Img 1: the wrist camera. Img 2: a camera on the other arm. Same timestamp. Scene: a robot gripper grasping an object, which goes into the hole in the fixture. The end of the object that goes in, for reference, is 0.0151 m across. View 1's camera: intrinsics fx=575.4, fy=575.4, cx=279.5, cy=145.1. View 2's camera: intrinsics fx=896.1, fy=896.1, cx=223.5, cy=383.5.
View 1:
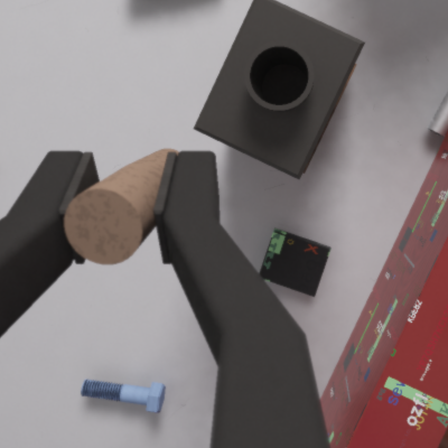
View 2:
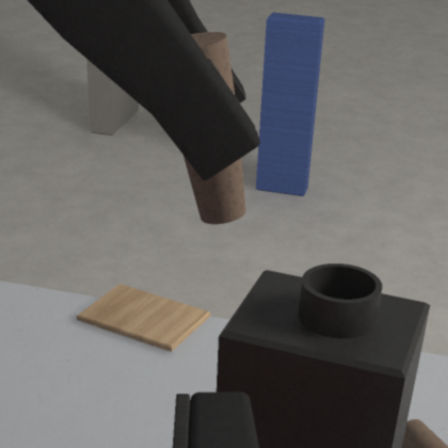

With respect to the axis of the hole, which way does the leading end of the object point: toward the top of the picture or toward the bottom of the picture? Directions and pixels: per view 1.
Up

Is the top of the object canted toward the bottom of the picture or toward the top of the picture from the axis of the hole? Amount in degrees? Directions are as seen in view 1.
11° down

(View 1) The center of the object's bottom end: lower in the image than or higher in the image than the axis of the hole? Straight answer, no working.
Lower

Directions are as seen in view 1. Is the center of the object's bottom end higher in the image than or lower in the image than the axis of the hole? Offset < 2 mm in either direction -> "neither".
Lower

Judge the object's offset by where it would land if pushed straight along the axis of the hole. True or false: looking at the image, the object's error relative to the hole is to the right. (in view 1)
False

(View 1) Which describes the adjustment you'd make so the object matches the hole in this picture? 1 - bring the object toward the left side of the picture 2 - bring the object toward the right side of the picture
2
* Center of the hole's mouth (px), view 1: [279, 75]
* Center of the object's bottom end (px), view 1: [169, 169]
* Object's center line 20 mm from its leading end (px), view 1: [143, 191]
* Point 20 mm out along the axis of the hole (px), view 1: [275, 68]
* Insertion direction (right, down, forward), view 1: [0.05, -0.03, 1.00]
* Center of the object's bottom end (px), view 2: [223, 214]
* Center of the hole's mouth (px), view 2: [342, 282]
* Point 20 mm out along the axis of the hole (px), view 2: [352, 203]
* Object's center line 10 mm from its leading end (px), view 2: [216, 177]
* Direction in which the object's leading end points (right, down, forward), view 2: [0.16, 0.83, 0.53]
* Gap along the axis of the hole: 3.6 mm
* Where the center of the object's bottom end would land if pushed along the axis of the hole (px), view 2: [222, 227]
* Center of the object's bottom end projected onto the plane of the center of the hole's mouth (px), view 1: [172, 168]

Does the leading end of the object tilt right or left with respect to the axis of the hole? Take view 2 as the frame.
Right
